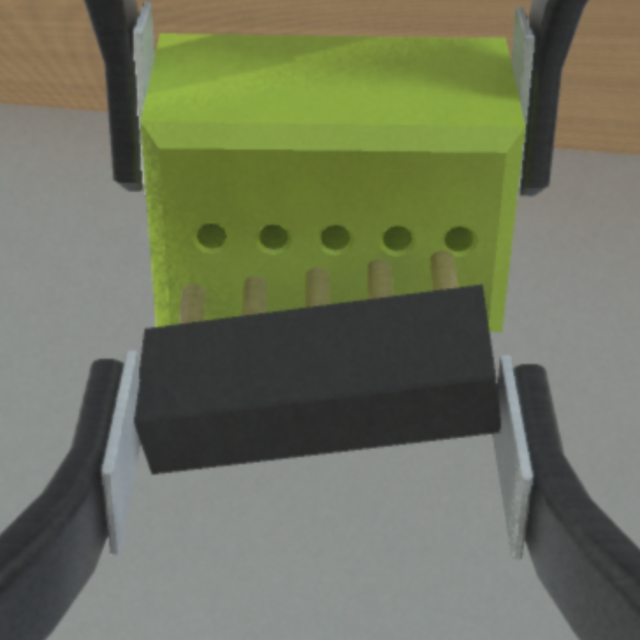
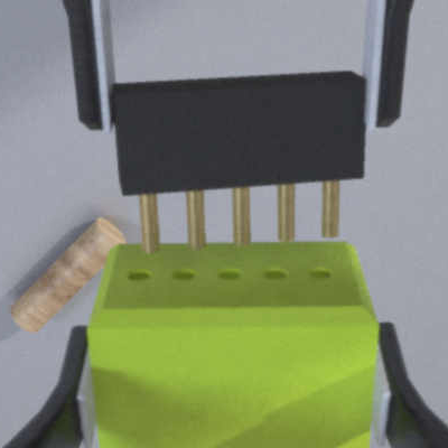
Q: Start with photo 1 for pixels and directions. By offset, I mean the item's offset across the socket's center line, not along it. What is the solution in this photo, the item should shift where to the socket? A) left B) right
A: B
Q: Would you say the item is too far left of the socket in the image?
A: Yes
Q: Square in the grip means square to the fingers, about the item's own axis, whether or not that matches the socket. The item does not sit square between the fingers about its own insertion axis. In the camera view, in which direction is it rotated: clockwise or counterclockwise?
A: Counterclockwise
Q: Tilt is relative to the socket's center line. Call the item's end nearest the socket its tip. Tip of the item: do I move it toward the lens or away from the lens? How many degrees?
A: Away from the lens, 4°
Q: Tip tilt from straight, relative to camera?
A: 4° toward the camera.
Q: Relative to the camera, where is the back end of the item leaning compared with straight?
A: Away from the camera
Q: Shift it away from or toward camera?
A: Toward
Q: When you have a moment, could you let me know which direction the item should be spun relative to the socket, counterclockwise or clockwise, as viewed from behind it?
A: Clockwise
